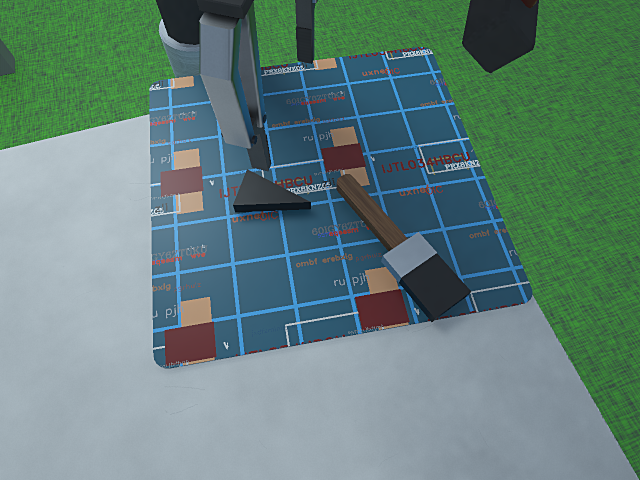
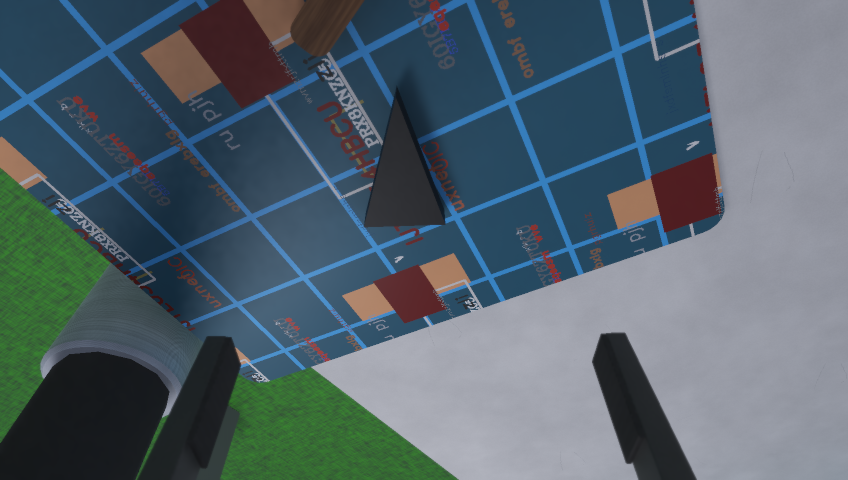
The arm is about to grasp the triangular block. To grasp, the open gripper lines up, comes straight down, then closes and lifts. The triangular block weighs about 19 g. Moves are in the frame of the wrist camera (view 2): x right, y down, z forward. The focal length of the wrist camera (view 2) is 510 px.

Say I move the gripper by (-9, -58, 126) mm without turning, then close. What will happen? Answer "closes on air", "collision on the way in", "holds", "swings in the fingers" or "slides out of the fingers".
holds

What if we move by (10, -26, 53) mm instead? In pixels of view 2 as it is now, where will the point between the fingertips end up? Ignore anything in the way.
(446, 245)

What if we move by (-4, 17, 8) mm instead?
(403, 404)

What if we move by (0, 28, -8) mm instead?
(416, 469)
